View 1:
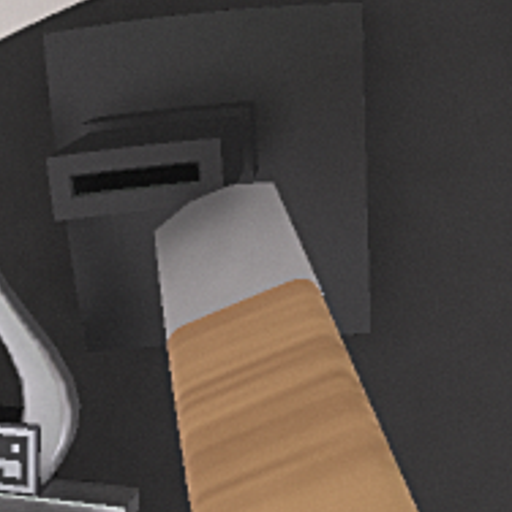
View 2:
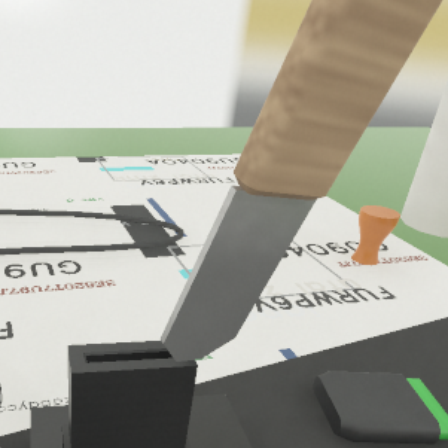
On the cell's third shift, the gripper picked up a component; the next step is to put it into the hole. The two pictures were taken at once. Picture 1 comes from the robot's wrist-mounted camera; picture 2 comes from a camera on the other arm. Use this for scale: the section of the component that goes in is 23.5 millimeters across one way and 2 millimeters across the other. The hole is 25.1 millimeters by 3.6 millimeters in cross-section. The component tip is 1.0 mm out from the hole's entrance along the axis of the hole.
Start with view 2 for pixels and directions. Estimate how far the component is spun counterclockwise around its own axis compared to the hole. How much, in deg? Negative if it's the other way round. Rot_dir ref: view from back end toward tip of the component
15.7

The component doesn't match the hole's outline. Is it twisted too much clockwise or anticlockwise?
anticlockwise
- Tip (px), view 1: [211, 195]
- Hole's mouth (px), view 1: [134, 179]
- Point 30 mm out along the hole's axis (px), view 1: [93, 217]
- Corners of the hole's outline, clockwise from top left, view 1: [71, 178], [197, 163], [198, 182], [73, 195]
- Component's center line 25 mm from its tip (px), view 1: [224, 247]
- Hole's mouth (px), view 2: [131, 355]
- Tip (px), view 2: [188, 359]
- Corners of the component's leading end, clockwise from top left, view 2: [174, 359], [199, 356], [201, 359], [176, 361]
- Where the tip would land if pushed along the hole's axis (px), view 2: [187, 361]
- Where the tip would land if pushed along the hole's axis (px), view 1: [211, 194]
